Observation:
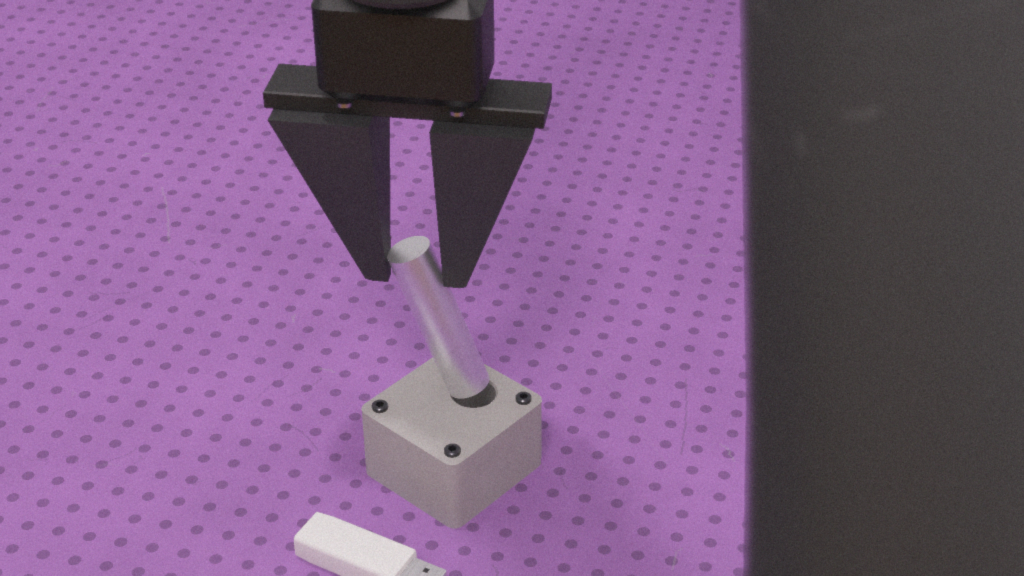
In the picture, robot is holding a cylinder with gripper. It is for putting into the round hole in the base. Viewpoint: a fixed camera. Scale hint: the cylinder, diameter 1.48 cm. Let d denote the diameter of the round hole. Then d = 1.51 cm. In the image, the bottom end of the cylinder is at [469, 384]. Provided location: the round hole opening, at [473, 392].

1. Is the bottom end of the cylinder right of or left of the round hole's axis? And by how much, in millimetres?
1.6 mm left

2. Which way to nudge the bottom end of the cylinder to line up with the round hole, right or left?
right

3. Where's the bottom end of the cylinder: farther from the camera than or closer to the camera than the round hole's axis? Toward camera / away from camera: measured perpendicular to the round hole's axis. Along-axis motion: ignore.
farther

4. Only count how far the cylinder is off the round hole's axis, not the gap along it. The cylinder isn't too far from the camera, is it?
Yes, it is.

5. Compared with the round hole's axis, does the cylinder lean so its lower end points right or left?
right

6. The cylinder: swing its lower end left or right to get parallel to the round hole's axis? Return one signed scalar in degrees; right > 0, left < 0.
-18.8

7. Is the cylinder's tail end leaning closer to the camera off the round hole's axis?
no

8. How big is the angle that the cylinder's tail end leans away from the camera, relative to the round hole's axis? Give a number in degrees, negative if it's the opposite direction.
3.2

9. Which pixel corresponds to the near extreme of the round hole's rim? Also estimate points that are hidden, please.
[474, 406]

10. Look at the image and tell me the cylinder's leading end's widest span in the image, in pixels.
43

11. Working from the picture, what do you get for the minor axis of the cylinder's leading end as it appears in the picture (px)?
24

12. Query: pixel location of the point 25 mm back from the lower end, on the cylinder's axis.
[443, 327]

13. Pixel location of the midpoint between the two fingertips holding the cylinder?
[417, 280]

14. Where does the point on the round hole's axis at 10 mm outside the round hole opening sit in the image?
[473, 369]

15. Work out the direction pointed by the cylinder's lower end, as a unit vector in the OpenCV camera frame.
[0.32, 0.78, 0.53]

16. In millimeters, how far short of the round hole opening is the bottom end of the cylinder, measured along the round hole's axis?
2.5 mm

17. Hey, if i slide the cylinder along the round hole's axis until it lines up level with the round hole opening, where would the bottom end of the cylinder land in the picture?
[469, 389]
